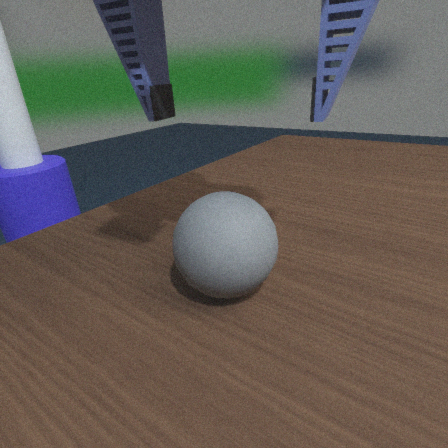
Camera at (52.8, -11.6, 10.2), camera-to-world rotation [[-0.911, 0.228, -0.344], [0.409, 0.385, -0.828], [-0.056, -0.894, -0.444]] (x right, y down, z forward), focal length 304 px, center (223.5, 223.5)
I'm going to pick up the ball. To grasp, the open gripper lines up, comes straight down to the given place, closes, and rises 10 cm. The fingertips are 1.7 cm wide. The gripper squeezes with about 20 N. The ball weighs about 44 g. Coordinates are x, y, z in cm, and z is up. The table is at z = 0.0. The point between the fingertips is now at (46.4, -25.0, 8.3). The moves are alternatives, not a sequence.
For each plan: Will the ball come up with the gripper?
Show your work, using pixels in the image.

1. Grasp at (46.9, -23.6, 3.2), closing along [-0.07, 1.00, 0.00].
Open fingertips: (209, 206) and (289, 264)
Their height above the table: 3.2 cm
Way in: clear.
The fingers overlap it by 2.0 cm from their tips.
Width at the pads: 4.9 cm
Once gripped, the pads press on it about 10° from head-on.
Weight: about 44 g
Center of mass: (225, 244), 0.9 cm horizontally from the middle of where it's gripped
The pads can hold that.
Answer: Yes

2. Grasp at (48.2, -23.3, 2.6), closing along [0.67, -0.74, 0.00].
Open fingertips: (158, 238) and (297, 264)
Their height above the table: 2.6 cm
Way in: clear.
The fingers overlap it by 2.6 cm from their tips.
Width at the pads: 5.1 cm
Once gripped, the pads press on it head-on.
Weight: about 44 g
Center of mass: (225, 244), 0.6 cm horizontally from the middle of where it's gripped
The pads can hold that.
Answer: Yes
